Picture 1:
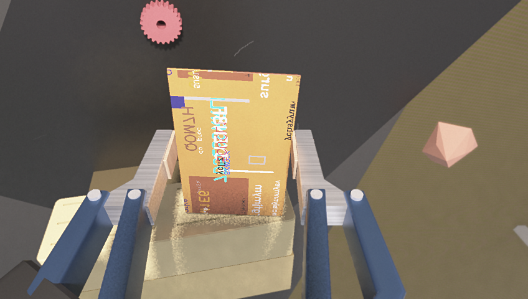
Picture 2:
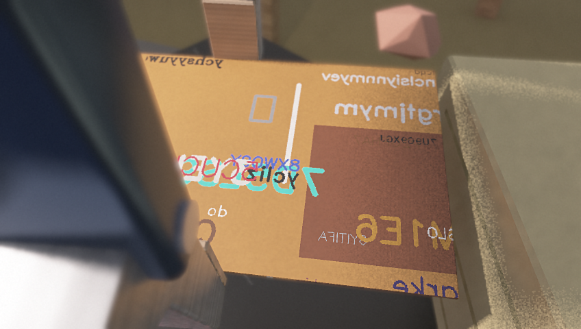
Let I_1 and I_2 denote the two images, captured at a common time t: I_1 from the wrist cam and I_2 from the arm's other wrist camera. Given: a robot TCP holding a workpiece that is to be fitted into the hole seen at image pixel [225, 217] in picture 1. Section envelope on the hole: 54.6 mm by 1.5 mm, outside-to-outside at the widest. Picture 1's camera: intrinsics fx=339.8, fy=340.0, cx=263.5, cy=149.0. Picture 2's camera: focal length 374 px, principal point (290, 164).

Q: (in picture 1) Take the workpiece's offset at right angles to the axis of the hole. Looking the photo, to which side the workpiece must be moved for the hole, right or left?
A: Left
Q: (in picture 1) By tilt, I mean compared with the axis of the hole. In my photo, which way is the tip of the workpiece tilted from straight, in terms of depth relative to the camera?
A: Toward the camera
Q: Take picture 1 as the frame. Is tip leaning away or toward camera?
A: toward
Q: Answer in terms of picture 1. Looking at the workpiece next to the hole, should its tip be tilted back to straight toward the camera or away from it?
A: Its tip should be tilted back away from the camera.
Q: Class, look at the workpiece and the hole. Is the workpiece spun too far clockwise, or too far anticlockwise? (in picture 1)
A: clockwise
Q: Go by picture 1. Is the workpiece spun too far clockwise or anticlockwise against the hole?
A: clockwise
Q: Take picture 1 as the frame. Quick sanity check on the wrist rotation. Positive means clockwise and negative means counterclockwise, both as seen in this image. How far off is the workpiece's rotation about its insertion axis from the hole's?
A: 11°
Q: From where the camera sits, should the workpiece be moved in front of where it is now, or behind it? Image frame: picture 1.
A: behind
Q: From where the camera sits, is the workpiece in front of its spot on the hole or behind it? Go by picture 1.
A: in front
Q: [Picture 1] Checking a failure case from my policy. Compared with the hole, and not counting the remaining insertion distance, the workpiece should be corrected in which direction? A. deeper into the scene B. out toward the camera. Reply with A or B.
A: A
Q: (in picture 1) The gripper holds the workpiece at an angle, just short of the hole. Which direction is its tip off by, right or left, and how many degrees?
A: Left, 4 degrees
